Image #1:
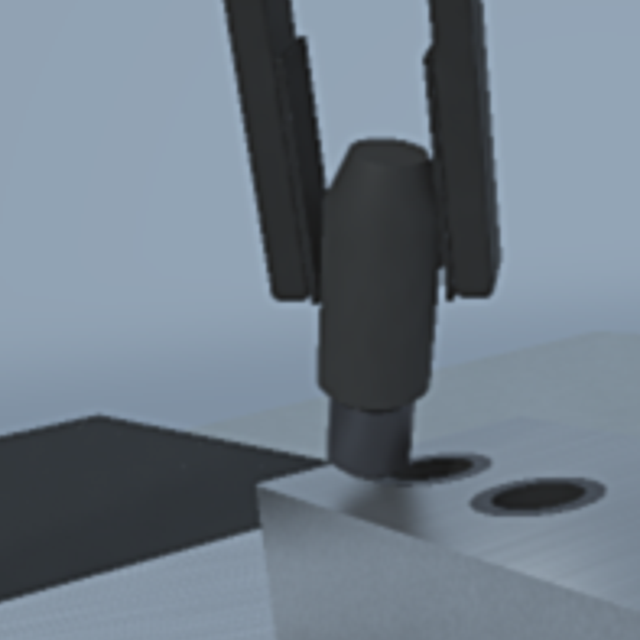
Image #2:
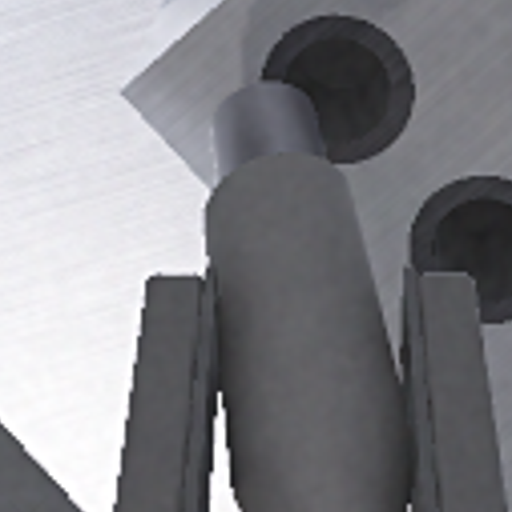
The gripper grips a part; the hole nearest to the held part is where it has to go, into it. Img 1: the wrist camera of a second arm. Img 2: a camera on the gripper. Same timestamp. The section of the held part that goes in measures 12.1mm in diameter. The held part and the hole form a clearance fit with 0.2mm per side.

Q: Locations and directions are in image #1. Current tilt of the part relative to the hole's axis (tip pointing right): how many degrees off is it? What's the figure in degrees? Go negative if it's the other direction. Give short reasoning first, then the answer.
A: Tip at (368, 463)
30 mm back along its center line: (380, 276)
If it were straight, that would be at (344, 257)
The difference has a component of 34.7 px right
At about 7.36 px/mm, that's 34.7 / 7.36 = 4.7 mm
Its rear end leans asin(4.7 / 30) = 9° that way, so its tip points left
Final answer: -9

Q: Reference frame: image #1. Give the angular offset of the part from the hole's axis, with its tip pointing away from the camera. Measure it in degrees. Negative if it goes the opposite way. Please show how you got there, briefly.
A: If it were straight, the part would be seen about 77° from end-on
It's seen about 56° from end-on
Its rear end leans 77 - 56 = 21° towards the camera, so its tip points away from the camera
Final answer: 21

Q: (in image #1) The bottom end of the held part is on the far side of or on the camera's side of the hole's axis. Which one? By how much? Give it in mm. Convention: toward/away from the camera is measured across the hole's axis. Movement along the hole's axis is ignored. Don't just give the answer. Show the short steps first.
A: Image #1: tip at (368, 463), hole at (431, 469)
Image #2: tip at (261, 112), hole at (337, 89)
Let g be the gap along the axis, d the offset away from image #1's camera, and s the offset to the right in image #1
s ≈ -8.9 mm
In image #1 it looks 1.9 mm out along the axis: 0.97 g + 0.24 d + 0.01 s = 1.9
In image #2 it looks 3.4 mm out along the axis: 0.42 g - 0.86 d - 0.28 s = 3.4
Solving: g = 2.1 mm, d = 0.0 mm
Final answer: 0.0 mm
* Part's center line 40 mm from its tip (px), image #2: (322, 459)
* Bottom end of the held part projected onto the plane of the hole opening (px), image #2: (263, 104)
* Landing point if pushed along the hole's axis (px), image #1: (369, 477)

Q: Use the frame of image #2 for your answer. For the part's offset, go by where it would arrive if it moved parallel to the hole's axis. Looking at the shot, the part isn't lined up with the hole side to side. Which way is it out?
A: Left

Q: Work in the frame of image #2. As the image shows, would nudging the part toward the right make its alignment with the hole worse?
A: No
